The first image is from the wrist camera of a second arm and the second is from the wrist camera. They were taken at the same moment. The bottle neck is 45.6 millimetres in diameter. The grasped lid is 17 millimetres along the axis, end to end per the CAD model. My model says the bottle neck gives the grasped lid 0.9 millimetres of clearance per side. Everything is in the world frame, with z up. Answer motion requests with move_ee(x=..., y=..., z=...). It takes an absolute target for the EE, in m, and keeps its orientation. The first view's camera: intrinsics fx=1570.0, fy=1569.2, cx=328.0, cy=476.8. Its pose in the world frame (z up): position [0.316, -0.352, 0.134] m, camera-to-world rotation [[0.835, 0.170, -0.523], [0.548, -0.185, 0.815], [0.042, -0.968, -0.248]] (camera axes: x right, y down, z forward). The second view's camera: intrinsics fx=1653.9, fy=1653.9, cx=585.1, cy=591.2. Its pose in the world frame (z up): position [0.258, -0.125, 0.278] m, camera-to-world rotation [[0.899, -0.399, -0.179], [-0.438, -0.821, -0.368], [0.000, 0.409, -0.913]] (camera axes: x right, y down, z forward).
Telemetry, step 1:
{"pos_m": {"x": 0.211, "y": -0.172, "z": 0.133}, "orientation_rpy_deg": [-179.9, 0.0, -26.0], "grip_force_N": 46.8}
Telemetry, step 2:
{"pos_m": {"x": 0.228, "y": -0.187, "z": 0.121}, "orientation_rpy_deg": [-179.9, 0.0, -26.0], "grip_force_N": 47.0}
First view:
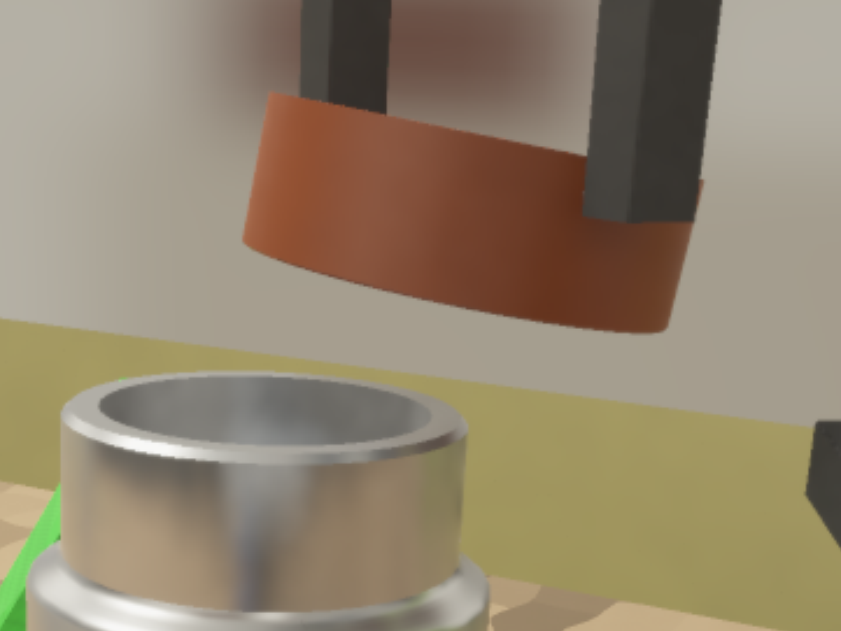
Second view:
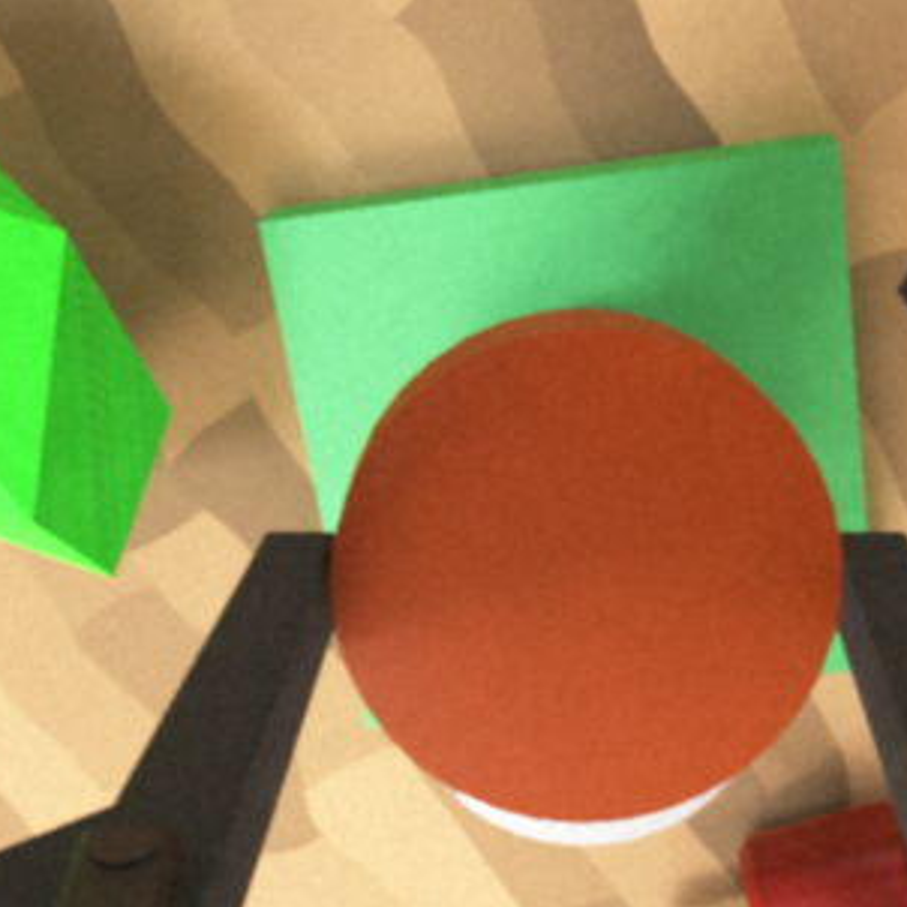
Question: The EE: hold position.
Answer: move_ee(x=0.228, y=-0.187, z=0.121)

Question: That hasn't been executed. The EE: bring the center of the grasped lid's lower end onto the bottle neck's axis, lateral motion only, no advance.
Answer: move_ee(x=0.218, y=-0.210, z=0.121)

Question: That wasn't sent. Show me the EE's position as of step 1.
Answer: {"x": 0.211, "y": -0.172, "z": 0.133}
